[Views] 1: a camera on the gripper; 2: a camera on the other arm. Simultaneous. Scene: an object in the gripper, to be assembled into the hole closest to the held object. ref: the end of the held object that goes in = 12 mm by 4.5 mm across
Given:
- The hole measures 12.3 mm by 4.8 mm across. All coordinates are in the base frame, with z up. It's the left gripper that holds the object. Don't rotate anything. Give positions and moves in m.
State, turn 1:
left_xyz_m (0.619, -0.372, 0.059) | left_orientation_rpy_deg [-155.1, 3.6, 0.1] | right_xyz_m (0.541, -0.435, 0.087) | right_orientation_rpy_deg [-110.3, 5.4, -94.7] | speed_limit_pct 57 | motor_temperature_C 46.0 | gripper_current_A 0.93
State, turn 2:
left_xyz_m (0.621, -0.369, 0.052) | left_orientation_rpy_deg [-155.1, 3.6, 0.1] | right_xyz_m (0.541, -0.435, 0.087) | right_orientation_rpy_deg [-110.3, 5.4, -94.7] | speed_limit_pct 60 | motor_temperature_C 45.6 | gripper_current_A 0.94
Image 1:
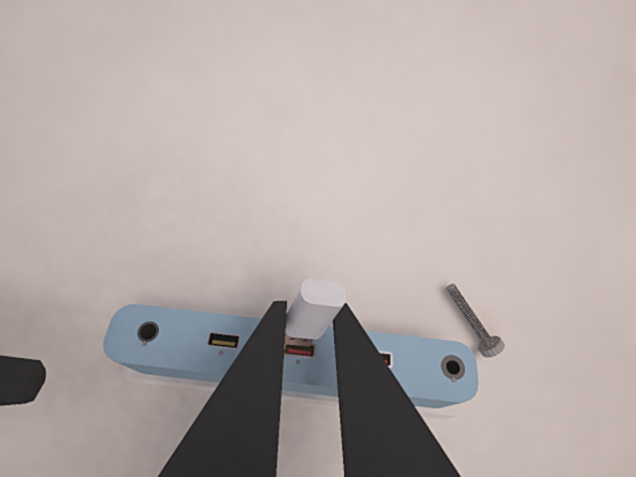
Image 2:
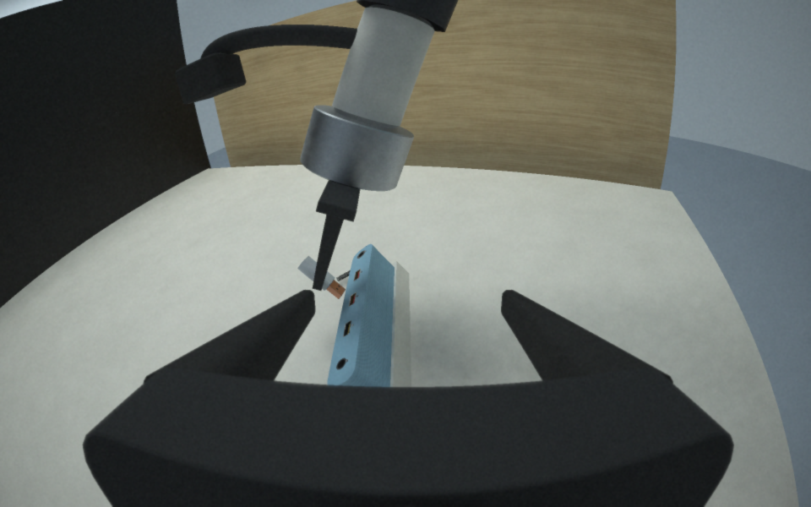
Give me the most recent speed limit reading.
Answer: 60%

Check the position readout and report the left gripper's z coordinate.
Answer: 0.052 m

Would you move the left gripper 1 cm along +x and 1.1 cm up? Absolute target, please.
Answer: (0.631, -0.369, 0.063)
